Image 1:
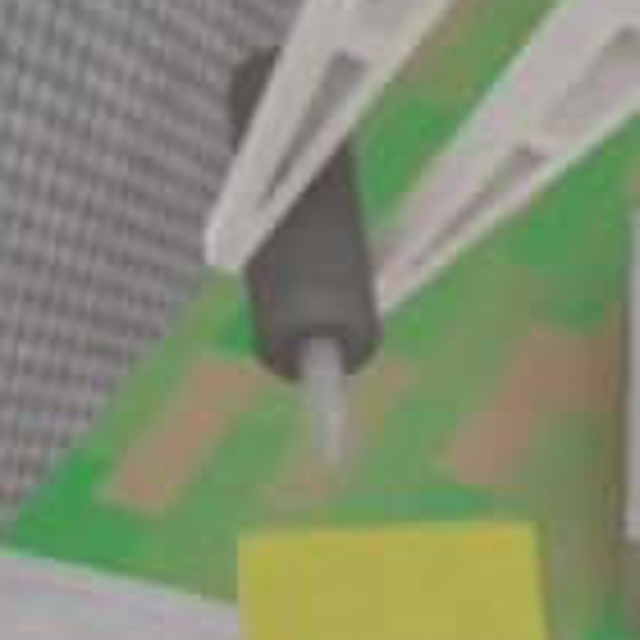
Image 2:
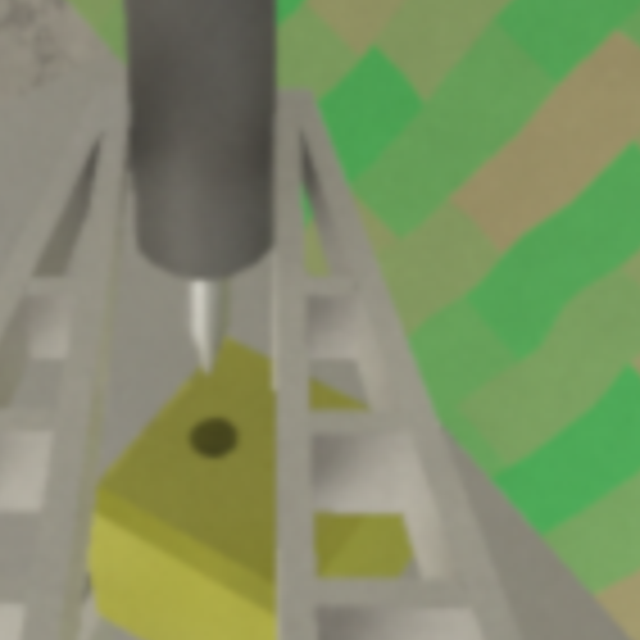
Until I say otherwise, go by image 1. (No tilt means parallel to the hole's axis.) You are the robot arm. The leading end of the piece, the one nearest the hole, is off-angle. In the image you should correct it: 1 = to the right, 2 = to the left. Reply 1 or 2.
2
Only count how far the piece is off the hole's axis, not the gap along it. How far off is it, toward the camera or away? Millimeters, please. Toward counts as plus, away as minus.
+1 mm
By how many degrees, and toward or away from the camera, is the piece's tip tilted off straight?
8 degrees, toward the camera.
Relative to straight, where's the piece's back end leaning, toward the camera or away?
It's leaning away from the camera.
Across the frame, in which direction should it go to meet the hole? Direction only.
left
